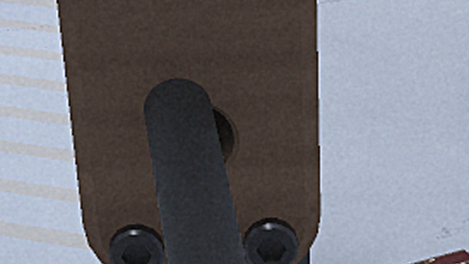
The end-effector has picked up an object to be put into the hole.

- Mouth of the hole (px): [197, 142]
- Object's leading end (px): [177, 108]
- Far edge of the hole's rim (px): [197, 176]
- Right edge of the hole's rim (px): [234, 142]
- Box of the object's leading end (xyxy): [143, 78, 211, 137]
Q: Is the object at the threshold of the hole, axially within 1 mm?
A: Yes
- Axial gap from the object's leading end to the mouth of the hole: 1 mm
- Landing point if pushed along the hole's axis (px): [177, 105]
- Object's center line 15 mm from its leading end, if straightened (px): [176, 172]
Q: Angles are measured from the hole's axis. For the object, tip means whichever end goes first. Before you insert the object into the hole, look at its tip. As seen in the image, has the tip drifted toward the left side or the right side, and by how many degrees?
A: The left side, 6 degrees
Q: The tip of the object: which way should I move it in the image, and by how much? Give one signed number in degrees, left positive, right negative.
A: -6°
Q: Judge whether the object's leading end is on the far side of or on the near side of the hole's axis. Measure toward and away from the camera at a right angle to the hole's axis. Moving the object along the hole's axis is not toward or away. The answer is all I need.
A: Near side
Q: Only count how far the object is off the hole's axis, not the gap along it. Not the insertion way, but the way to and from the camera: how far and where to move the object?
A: 4 mm farther from the camera
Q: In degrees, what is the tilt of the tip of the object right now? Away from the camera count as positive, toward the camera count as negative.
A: -8°
